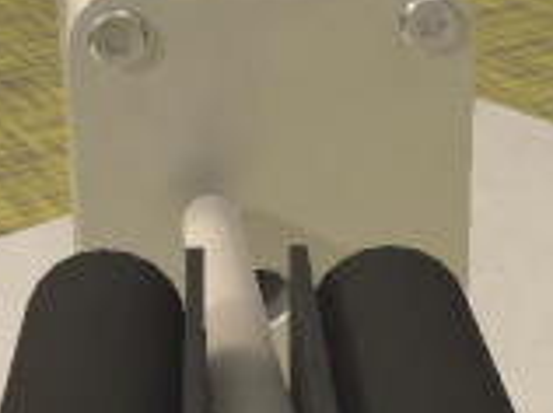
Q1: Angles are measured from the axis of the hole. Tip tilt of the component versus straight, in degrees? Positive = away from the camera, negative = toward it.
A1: +12°
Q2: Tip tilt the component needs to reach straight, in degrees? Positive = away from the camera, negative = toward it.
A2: -12°
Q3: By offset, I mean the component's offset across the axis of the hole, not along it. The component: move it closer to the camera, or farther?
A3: Farther
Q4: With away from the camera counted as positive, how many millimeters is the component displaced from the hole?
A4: -13.1 mm
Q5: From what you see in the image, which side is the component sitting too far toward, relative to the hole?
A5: The left
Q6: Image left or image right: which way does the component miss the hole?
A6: Image left
